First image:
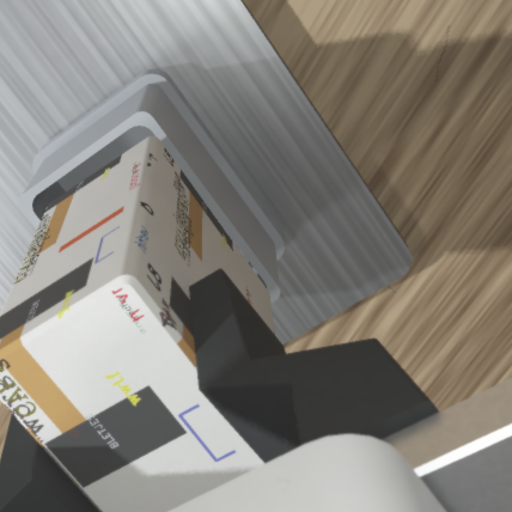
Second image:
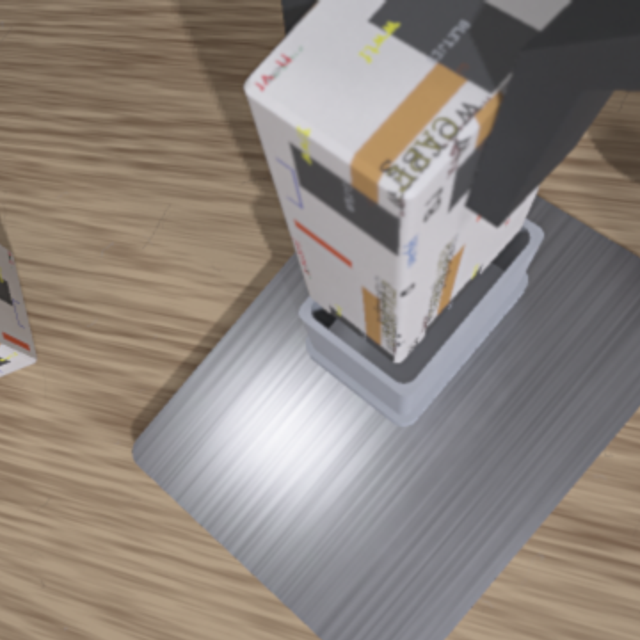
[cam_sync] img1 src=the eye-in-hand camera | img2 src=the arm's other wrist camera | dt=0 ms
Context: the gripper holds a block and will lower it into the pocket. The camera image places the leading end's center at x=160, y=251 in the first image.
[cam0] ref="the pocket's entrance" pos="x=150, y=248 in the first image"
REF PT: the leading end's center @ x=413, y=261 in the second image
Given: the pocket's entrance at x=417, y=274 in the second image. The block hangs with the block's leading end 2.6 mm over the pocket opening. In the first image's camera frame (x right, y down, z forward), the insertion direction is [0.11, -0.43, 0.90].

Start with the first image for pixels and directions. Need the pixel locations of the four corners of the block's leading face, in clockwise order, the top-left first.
x=50, y=206, x=153, y=137, x=267, y=295, x=165, y=352
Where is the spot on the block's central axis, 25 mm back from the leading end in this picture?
x=153, y=310
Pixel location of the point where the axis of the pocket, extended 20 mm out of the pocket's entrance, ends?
x=141, y=291
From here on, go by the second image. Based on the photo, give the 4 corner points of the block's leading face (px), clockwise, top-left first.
x=428, y=166, x=518, y=226, x=397, y=361, x=312, y=295
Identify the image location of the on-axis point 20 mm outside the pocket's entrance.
x=422, y=229
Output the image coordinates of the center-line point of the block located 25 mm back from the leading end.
x=419, y=193
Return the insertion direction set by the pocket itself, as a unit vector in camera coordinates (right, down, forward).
[0.19, 0.16, 0.97]
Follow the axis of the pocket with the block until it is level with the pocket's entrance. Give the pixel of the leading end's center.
x=412, y=266
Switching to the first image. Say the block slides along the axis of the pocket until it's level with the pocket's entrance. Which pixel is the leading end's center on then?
x=161, y=246
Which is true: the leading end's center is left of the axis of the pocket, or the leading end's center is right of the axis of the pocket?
Right
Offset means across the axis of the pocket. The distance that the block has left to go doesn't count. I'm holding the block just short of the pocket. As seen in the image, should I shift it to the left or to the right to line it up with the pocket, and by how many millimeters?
To the left, 2.0 mm
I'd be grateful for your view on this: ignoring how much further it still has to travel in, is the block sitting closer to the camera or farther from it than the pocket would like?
closer
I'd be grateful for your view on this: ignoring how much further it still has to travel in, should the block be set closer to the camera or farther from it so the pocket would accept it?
farther
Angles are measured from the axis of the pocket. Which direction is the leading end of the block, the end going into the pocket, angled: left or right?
left
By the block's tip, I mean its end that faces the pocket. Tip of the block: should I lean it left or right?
Right.
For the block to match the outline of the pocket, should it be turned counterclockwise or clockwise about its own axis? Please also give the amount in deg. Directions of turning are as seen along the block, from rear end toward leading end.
1 deg counterclockwise
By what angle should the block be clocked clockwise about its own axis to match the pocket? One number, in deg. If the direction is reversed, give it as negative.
-1
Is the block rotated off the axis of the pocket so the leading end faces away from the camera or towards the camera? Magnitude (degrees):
1 deg towards
